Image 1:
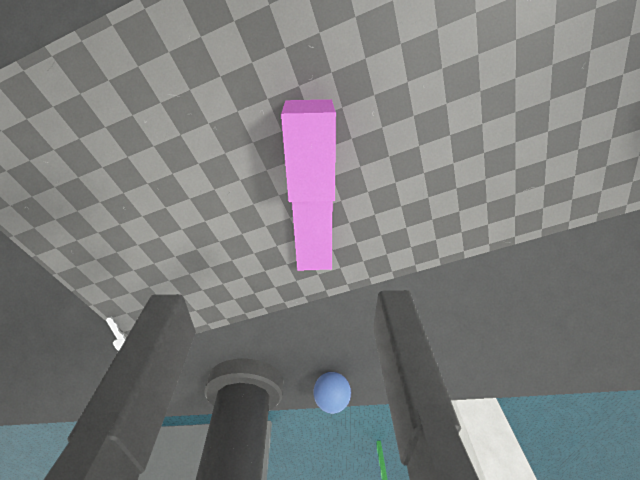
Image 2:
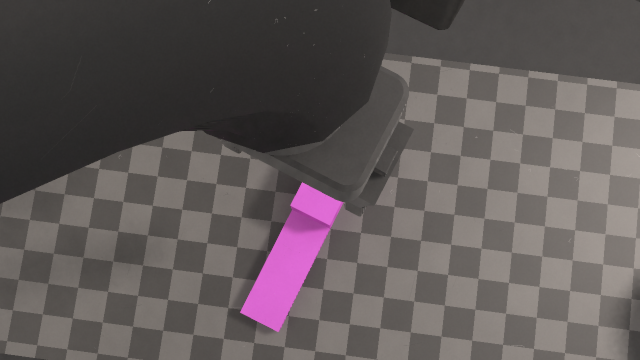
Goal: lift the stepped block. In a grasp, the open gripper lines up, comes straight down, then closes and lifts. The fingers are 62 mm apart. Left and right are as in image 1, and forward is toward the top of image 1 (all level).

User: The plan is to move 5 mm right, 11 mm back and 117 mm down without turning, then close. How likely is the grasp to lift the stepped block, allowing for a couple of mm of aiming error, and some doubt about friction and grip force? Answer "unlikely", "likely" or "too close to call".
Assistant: likely

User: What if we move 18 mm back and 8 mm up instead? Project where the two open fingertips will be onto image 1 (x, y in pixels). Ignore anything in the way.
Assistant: [196, 367] and [373, 363]

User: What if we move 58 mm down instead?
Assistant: [228, 223] and [354, 221]
